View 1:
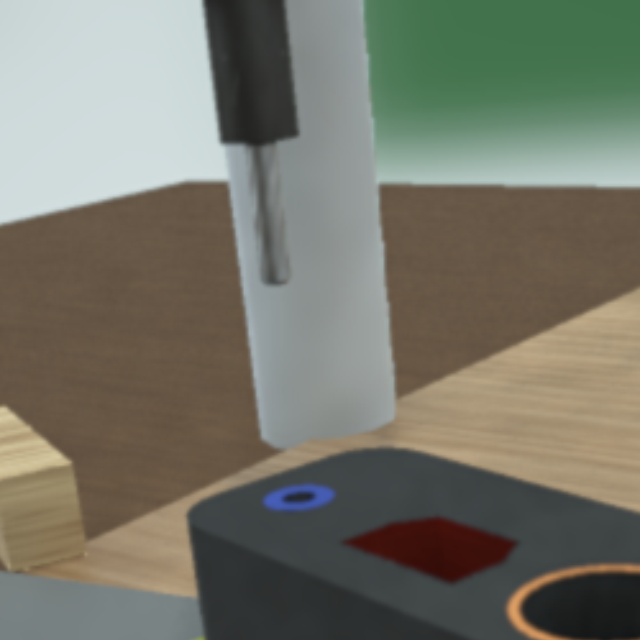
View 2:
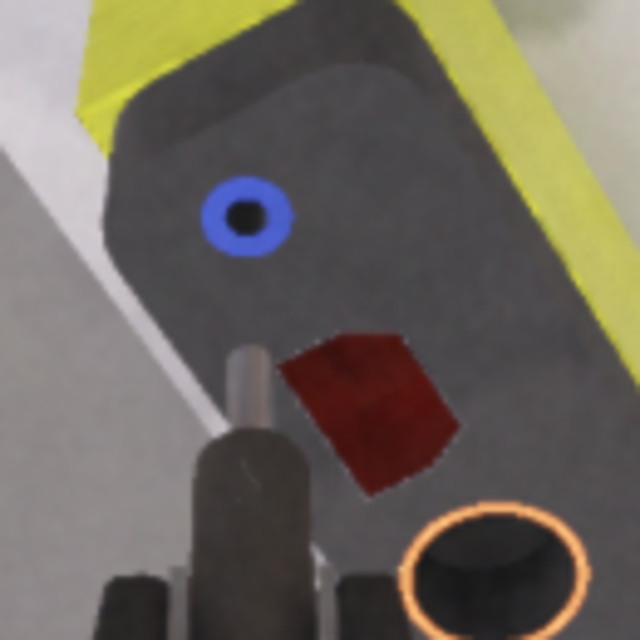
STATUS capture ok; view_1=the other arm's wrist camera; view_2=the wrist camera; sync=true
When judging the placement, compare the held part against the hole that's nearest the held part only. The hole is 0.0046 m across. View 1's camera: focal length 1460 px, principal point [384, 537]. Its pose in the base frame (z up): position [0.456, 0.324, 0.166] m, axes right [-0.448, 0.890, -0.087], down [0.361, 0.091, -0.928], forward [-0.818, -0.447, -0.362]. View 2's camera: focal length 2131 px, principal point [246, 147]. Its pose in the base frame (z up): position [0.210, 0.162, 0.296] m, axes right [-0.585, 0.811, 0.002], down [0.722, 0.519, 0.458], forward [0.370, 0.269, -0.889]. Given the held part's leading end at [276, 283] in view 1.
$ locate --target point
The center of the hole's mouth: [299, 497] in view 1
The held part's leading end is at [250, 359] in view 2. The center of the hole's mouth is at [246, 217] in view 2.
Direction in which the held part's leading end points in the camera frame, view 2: [0.00, -0.46, 0.89]
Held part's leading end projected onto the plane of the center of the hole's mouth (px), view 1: [300, 495]
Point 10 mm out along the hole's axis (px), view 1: [290, 426]
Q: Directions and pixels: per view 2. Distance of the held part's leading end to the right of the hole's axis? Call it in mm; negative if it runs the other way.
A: 0.3
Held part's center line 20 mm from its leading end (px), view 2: [251, 489]
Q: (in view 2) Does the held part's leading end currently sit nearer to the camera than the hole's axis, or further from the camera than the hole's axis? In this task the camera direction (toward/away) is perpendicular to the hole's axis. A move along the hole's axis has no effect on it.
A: Nearer
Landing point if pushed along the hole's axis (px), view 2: [249, 208]
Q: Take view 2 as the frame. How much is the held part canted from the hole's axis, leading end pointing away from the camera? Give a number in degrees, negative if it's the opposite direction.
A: 0
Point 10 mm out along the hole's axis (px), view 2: [247, 265]
